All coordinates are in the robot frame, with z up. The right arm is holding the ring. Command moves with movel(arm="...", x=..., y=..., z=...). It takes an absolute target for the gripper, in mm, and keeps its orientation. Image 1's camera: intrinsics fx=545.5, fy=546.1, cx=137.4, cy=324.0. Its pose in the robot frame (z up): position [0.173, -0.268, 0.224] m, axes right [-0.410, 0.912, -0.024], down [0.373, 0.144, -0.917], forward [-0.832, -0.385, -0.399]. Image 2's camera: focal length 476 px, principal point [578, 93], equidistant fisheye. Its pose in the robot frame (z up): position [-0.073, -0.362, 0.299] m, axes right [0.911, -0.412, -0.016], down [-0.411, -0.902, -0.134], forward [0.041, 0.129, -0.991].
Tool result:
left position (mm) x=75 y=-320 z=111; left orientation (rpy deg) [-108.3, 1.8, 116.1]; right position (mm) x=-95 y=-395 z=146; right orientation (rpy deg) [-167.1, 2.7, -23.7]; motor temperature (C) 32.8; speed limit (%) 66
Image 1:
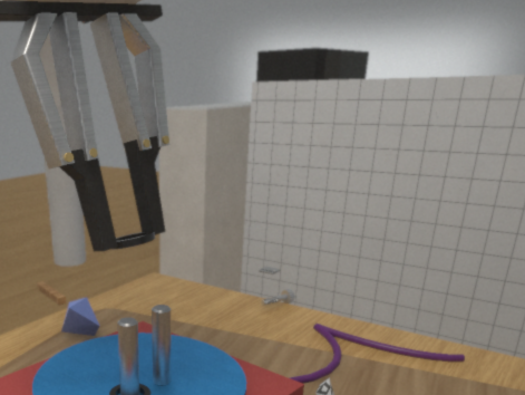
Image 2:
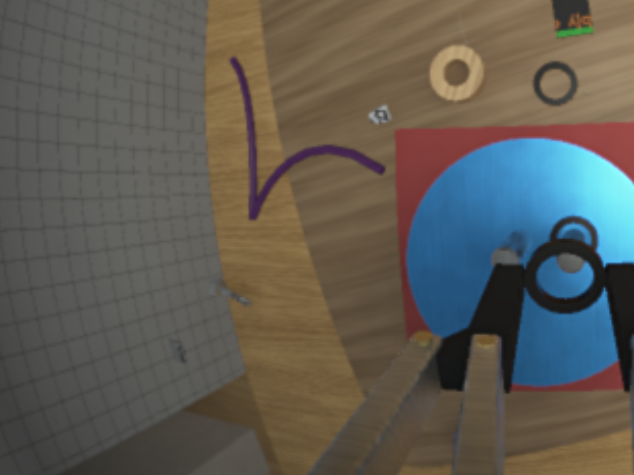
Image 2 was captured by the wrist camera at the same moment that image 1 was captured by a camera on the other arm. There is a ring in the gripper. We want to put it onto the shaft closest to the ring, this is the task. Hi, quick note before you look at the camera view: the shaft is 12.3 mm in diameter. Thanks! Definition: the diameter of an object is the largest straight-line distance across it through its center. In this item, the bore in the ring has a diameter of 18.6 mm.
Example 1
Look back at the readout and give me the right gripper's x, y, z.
x=-95 y=-395 z=146
